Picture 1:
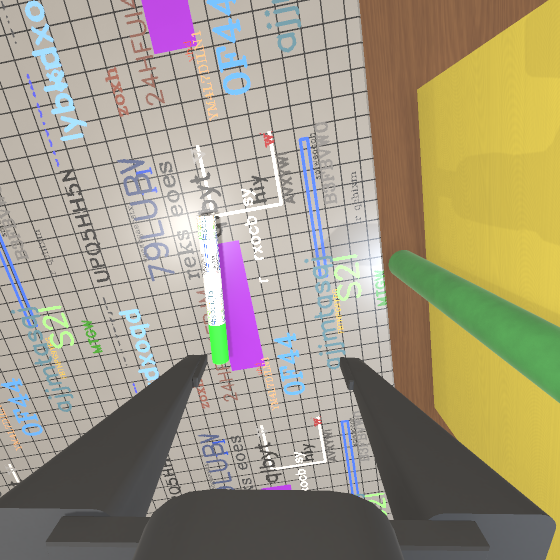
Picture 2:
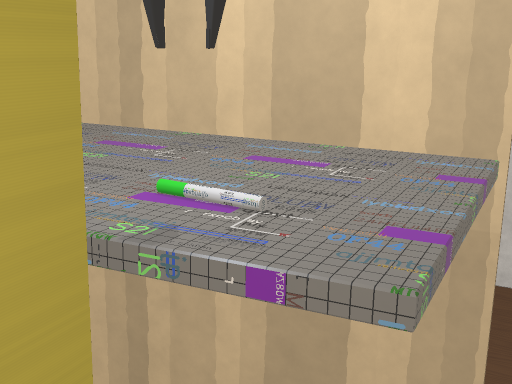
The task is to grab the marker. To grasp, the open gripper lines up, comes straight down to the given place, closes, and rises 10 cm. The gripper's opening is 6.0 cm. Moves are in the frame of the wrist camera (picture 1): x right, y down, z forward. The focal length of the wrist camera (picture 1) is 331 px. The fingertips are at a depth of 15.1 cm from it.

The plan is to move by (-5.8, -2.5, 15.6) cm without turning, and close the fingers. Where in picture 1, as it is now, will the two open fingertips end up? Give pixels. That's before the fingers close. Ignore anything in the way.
(181, 291) and (246, 292)

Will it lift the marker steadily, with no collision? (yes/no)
yes
